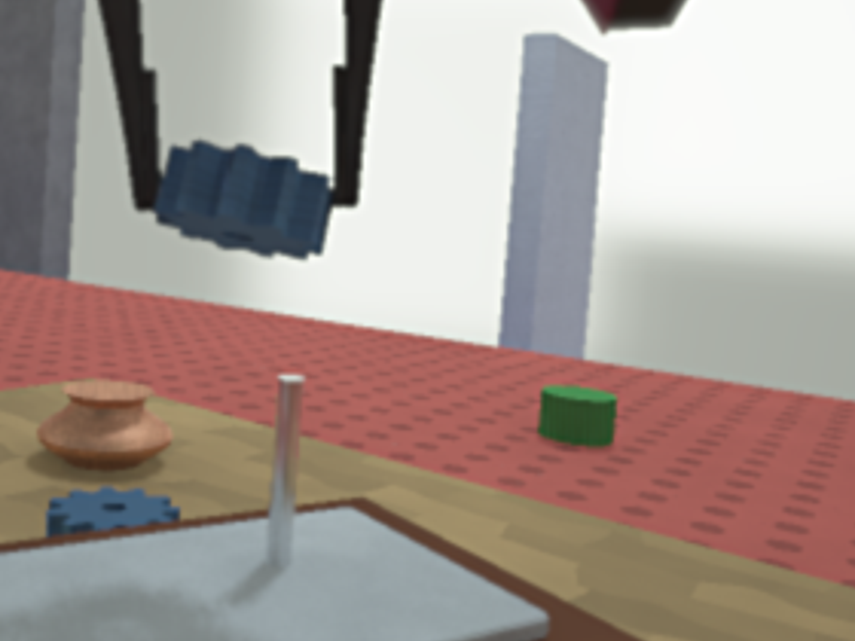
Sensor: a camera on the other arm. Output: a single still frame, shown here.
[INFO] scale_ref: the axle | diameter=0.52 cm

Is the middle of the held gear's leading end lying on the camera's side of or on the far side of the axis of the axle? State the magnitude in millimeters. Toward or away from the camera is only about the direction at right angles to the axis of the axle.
Hard to tell from this view: somewhere between 7.0 mm to the camera's side and 7.0 mm to the far side. A closer look or another angle would help.
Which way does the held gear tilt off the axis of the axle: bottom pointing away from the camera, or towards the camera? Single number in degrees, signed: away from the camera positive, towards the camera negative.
-14.7
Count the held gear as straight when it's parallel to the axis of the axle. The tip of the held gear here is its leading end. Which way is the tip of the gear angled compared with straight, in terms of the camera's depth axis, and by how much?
Toward the camera, 14.7°
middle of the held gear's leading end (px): [237, 236]
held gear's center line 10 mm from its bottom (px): [248, 188]
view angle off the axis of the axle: 79.1°
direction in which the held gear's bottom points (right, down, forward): [-0.21, 0.96, -0.20]
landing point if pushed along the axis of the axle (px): [228, 373]
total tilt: 16.8°
